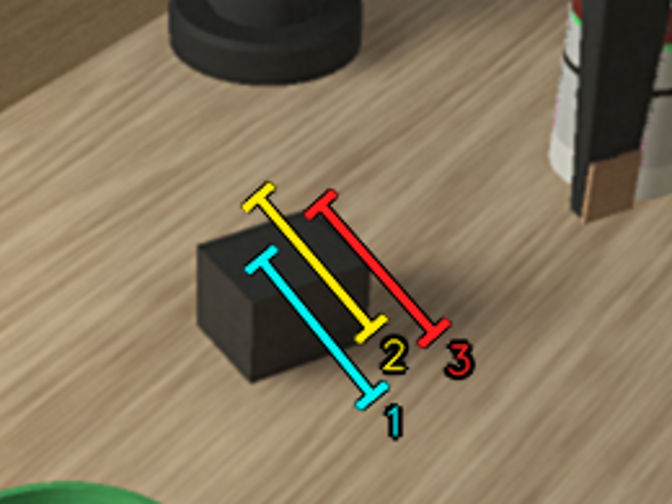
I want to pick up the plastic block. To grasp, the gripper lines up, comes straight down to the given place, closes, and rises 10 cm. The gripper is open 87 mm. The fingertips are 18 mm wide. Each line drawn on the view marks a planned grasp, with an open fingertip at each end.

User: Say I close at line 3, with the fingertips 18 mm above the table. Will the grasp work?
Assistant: No.
